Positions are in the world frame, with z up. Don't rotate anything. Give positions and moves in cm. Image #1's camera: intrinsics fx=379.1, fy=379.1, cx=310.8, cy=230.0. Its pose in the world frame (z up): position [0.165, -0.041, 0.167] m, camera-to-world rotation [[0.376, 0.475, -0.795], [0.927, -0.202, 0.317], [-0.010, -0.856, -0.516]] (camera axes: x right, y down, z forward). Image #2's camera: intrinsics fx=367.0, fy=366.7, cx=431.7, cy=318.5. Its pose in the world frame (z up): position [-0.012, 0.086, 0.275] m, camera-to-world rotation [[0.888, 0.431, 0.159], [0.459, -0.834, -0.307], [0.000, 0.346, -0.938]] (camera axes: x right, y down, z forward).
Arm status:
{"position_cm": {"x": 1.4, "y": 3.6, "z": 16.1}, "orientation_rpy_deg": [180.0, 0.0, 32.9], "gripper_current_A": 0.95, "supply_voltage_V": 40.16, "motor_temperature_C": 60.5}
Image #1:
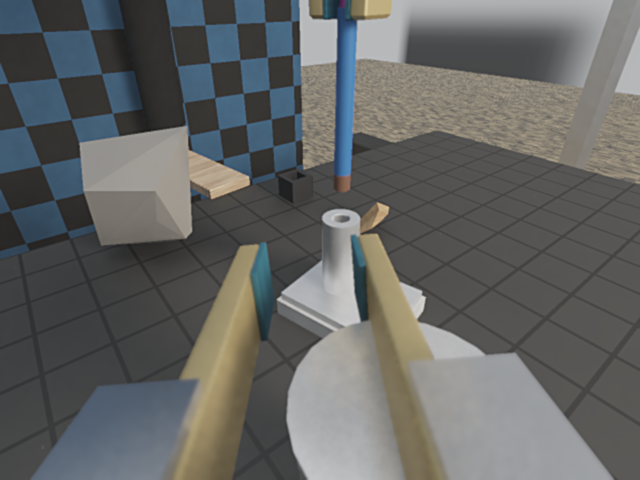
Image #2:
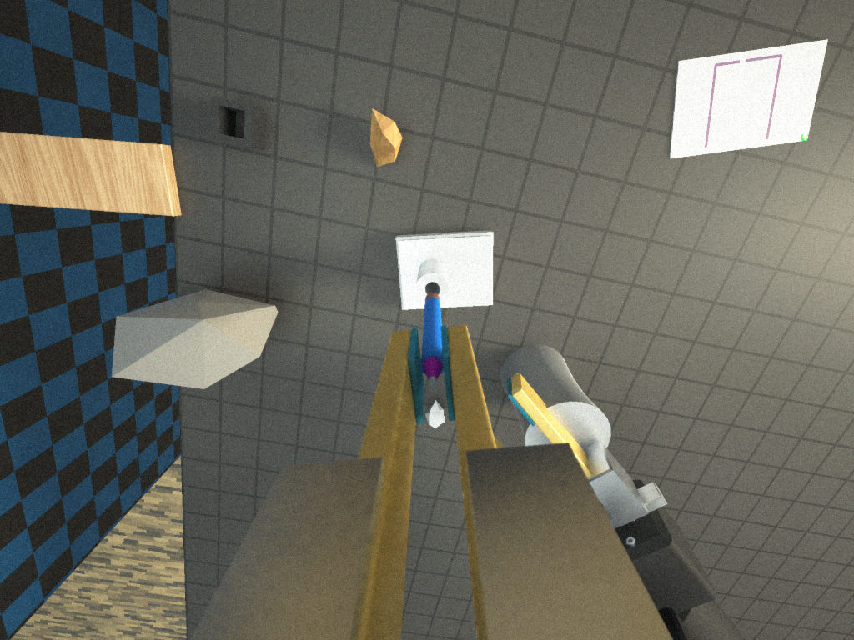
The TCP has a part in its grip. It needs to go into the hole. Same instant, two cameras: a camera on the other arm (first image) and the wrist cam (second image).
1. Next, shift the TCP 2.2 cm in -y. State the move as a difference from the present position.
{"x": 0.0, "y": -2.2, "z": 0.0}
